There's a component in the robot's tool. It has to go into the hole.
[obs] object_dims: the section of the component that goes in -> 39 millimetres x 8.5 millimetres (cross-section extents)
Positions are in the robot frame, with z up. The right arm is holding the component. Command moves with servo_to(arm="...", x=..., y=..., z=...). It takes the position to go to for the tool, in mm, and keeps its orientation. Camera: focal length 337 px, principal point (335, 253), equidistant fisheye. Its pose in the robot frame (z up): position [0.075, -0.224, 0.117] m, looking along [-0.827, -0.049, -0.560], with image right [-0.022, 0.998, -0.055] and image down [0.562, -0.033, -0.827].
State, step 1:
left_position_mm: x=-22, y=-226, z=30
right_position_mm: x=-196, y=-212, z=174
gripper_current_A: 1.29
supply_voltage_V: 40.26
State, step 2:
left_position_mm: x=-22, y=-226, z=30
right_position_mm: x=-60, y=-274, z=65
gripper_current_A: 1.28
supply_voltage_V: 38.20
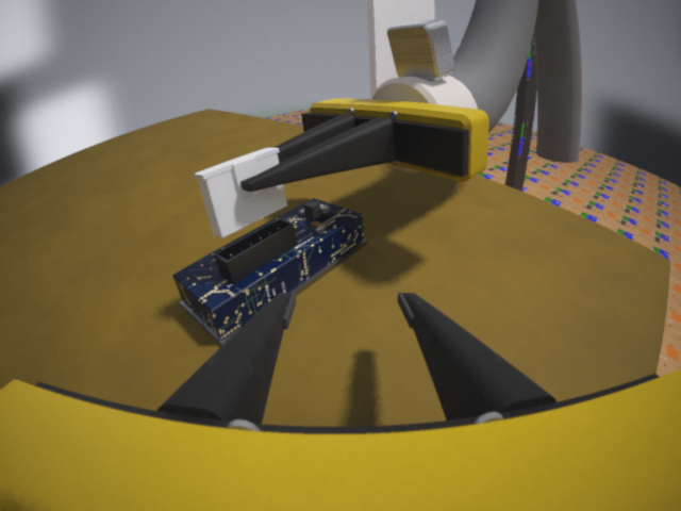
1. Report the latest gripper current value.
1.28 A

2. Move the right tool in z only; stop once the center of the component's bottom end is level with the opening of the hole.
servo_to(arm="right", x=-60, y=-274, z=55)
